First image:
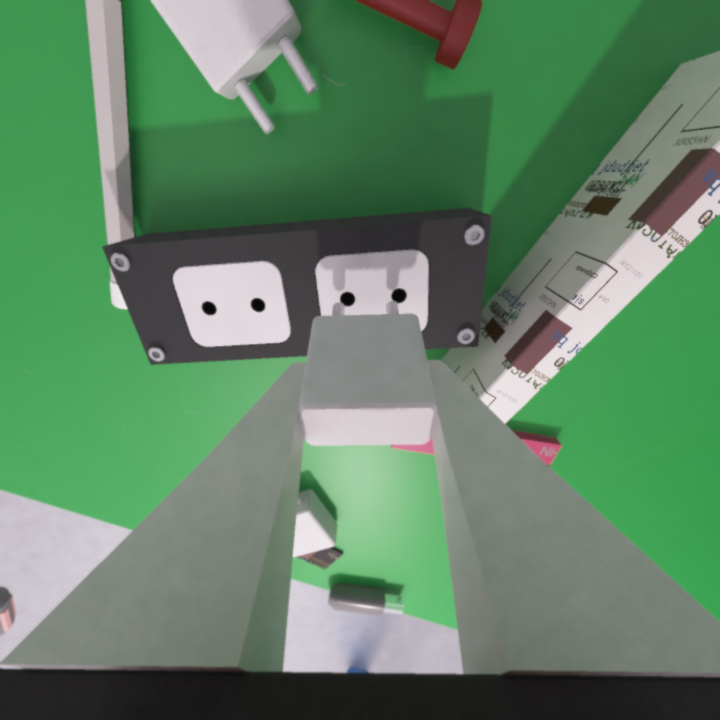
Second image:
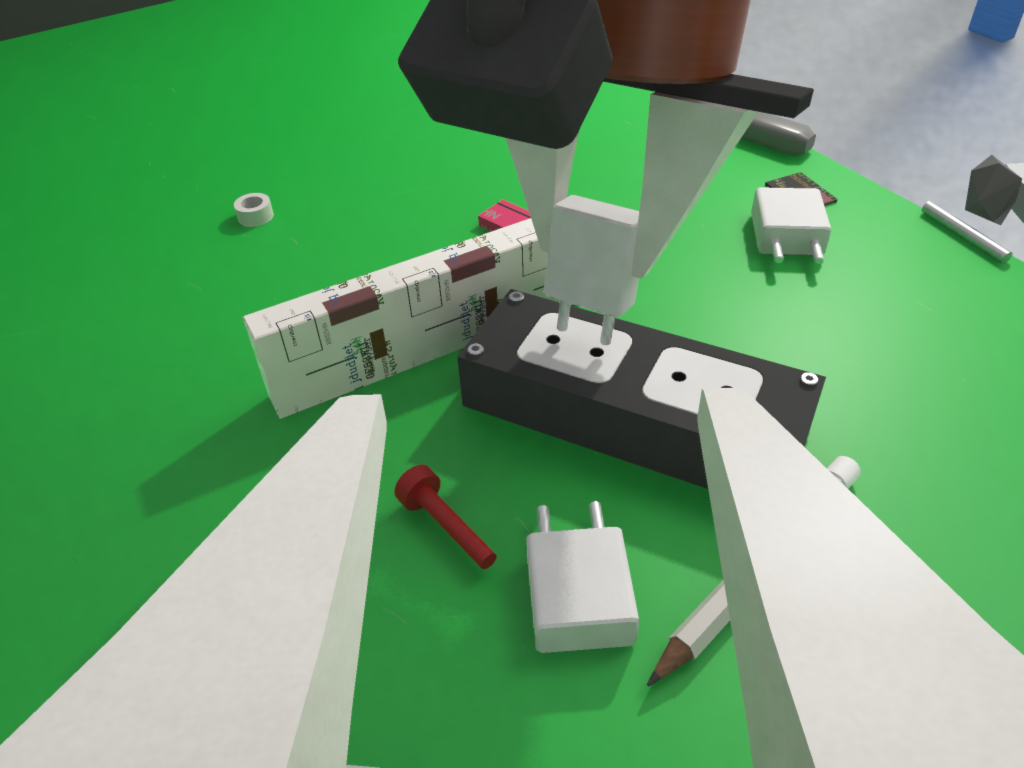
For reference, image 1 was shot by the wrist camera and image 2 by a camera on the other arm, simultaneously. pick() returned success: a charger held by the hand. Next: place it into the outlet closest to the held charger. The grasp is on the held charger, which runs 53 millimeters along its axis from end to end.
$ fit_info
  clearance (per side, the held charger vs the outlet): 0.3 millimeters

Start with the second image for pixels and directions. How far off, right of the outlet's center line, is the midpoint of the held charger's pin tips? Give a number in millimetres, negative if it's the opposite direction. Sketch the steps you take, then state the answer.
Tip at [583, 336], outlet at [574, 345]
Gap along the axis ≈ 5.1 mm
Pushed straight in, it lands at [582, 345]
Its miss has a component of 8.2 px right
Scale that way ≈ 2.5 px/mm
Offset = 8.2 / 2.5 = 3.3 mm
Final answer: 3.3
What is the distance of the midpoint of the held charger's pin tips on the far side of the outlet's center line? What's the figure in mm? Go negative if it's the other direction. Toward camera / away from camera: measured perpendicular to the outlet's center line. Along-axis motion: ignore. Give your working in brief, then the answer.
The second image: tip at [583, 336], outlet at [574, 345]
The first image: tip at [365, 305], outlet at [373, 297]
Let g be the gap along the axis, d the offset away from the second image's camera, and s the offset to the right in the second image
s ≈ 3.3 mm
In the second image it looks 3.8 mm out along the axis: 0.75 g + 0.66 d = 3.8
In the first image it looks 2.7 mm out along the axis: 0.32 g + 0.88 d + 0.35 s = 2.7
Solving: g = 5.2 mm, d = -0.1 mm
Final answer: -0.1
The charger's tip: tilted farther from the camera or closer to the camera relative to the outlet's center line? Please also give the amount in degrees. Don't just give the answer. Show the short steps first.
If it were straight, the charger would be seen about 49° from end-on
It's seen about 63° from end-on
Its tail end leans 63 - 49 = 14° farther from the camera, so its tip points closer to the camera
Final answer: closer, 14°
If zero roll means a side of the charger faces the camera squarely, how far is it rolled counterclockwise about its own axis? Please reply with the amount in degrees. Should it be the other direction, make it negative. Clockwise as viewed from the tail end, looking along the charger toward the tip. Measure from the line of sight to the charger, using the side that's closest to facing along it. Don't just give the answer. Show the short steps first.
Across its tip, its midline runs from [557, 328] to [610, 344]
Square to the camera, that would run from [554, 332] to [612, 340]
So it's rolled about 21° clockwise
Final answer: -21
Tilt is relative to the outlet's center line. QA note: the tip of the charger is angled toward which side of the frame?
Left
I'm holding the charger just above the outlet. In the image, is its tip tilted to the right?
No
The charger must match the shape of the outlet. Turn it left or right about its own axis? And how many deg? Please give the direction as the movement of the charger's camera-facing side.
right, 3°
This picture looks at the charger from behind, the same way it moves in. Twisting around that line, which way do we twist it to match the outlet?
Counterclockwise.
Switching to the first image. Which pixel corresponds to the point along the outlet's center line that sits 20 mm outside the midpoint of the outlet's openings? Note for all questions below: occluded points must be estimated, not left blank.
[374, 317]
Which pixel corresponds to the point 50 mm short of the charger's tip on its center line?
[367, 419]
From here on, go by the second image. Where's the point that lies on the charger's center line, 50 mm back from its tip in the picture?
[600, 215]
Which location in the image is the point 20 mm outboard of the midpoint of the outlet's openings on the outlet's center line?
[575, 306]
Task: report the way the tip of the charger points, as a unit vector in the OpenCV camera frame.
[-0.08, 0.85, 0.51]
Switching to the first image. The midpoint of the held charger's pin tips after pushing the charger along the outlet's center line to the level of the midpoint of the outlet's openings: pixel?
[365, 301]
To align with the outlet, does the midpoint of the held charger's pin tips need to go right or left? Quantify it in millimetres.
right, 3.0 mm
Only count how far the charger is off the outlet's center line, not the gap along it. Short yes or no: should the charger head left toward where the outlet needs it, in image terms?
No
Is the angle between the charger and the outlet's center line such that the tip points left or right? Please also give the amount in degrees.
0°
